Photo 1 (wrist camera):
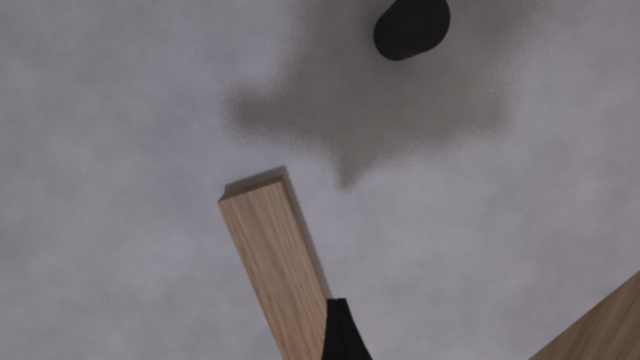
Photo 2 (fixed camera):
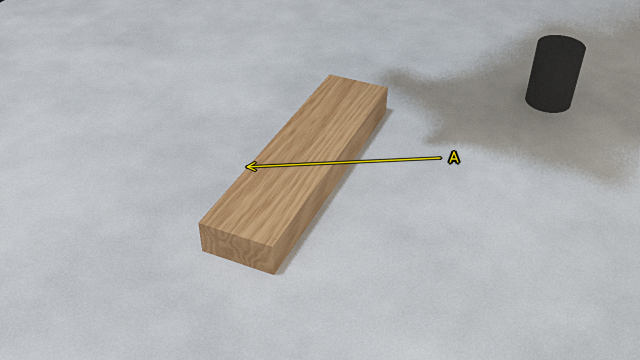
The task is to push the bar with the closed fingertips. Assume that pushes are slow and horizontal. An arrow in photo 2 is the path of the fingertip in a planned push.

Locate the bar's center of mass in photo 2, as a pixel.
[305, 159]
